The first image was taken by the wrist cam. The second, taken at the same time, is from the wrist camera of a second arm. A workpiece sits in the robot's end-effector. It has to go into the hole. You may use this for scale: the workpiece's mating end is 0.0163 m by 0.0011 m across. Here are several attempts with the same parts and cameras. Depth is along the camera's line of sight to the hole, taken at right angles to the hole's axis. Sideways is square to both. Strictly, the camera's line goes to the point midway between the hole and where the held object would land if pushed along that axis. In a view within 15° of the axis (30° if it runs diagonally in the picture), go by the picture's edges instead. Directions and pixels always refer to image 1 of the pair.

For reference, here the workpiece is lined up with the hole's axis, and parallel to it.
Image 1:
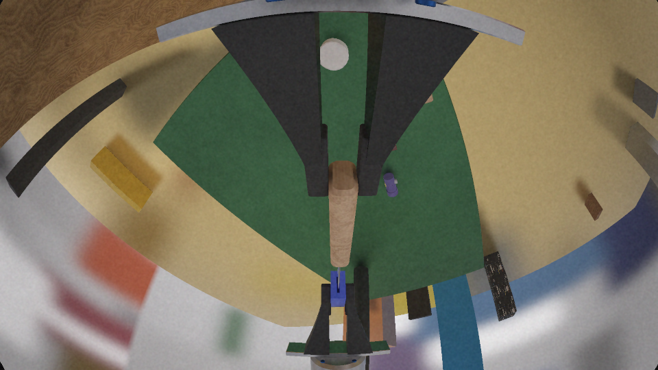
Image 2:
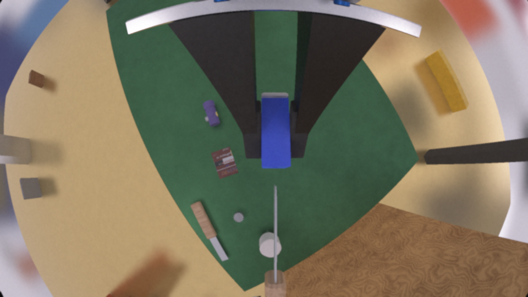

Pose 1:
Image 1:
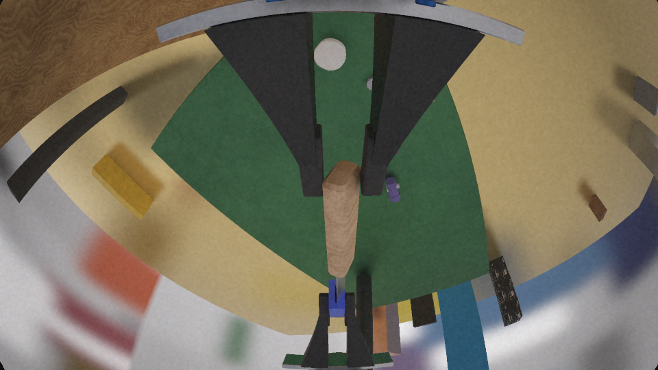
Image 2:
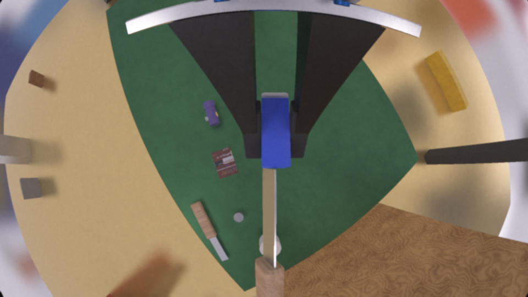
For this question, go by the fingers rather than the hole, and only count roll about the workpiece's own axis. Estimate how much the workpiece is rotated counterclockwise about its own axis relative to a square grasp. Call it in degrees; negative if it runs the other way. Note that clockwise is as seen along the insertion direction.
-25
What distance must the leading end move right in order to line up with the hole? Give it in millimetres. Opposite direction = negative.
-3.8
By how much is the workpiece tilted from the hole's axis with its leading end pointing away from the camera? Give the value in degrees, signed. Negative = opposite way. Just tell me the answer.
-5
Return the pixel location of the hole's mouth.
(336, 293)
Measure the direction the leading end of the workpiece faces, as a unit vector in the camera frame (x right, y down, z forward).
[0.03, 0.77, 0.64]
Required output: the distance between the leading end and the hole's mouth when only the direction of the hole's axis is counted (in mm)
0.8 mm

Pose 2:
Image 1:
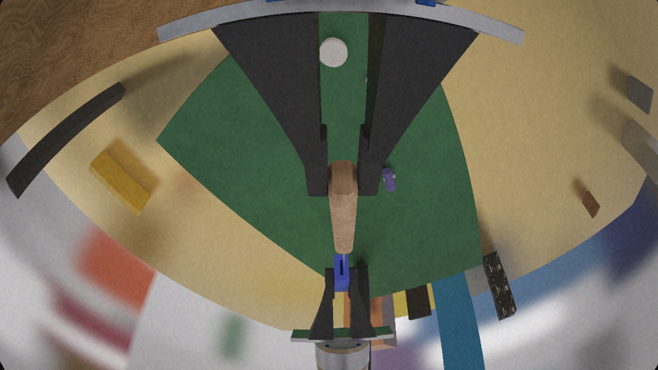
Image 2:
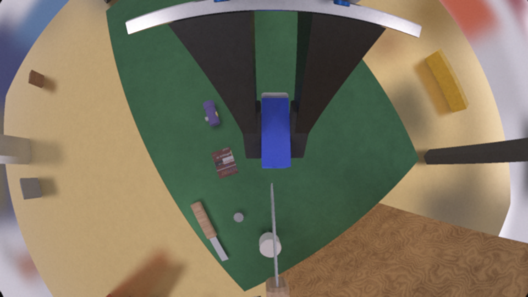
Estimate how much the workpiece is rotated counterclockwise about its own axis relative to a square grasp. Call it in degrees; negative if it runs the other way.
0
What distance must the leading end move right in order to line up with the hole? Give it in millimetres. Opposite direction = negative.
-2.0
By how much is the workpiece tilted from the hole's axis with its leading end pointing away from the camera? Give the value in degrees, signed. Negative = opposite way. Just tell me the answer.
10
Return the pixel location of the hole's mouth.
(341, 267)
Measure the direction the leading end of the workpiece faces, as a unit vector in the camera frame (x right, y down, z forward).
[0.06, 0.56, 0.83]
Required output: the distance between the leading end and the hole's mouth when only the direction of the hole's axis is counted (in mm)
10.7 mm

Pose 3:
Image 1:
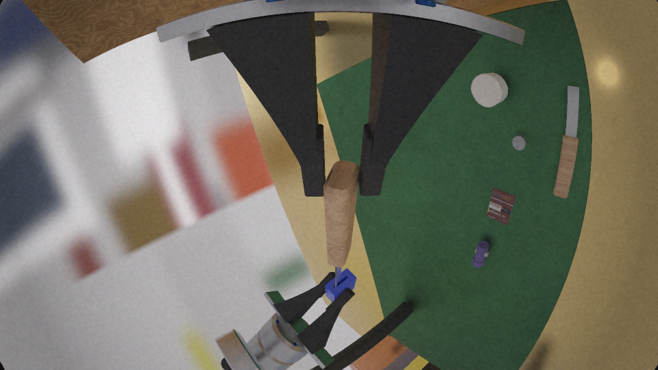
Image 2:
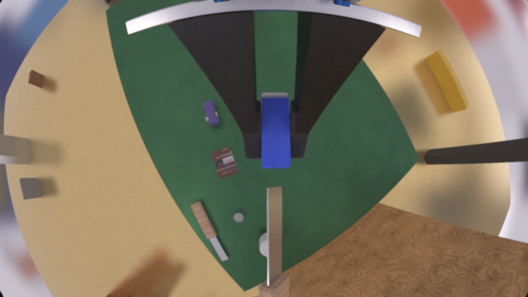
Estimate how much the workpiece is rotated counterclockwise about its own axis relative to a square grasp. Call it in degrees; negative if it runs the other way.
-19
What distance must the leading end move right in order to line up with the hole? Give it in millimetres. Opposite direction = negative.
2.9
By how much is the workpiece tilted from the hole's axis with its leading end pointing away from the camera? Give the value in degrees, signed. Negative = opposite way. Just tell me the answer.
0
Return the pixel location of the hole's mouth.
(340, 281)
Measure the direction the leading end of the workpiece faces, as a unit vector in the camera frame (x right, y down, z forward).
[0.02, 0.68, 0.73]
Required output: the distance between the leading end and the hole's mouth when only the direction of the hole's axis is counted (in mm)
11.5 mm

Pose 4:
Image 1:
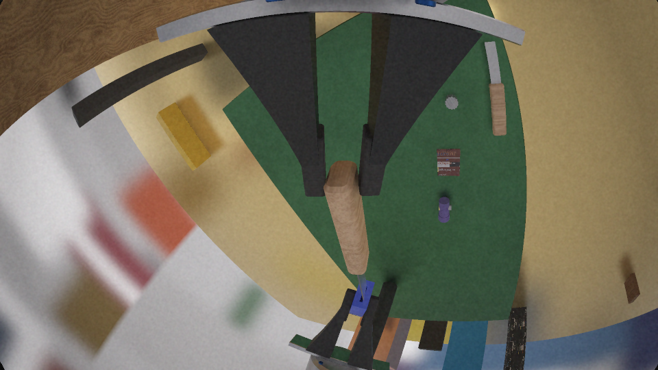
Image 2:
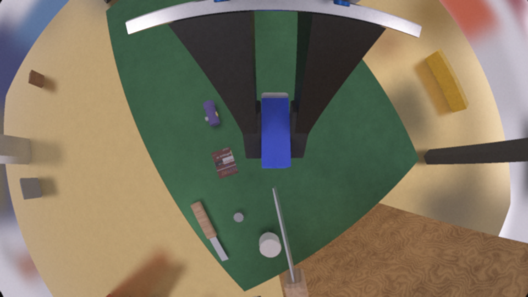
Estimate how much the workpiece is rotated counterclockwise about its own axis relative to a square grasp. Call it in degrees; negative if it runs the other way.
-14
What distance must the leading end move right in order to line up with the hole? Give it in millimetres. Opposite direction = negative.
-0.9
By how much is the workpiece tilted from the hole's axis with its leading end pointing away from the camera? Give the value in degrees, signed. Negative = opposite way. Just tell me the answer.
0
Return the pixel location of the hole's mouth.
(363, 293)
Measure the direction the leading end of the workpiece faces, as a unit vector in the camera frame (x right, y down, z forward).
[0.20, 0.74, 0.64]
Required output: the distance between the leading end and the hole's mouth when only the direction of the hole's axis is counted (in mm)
11.5 mm

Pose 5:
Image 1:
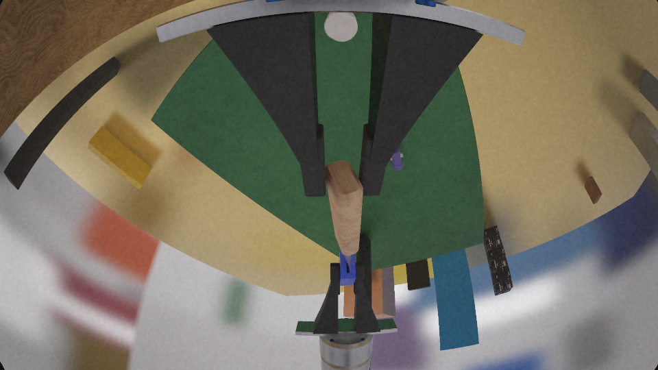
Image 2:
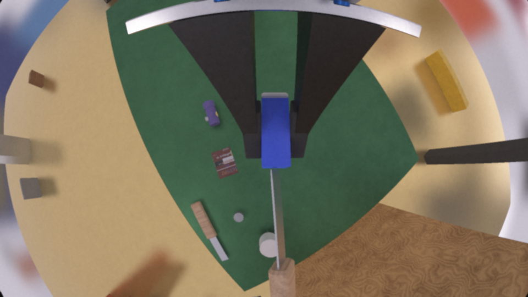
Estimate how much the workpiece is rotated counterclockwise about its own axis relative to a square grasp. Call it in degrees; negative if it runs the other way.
19
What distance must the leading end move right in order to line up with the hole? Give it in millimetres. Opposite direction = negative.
0.1
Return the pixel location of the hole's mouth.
(347, 264)
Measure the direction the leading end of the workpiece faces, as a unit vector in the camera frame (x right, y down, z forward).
[0.08, 0.58, 0.81]
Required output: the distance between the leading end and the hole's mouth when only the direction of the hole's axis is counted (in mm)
1.1 mm
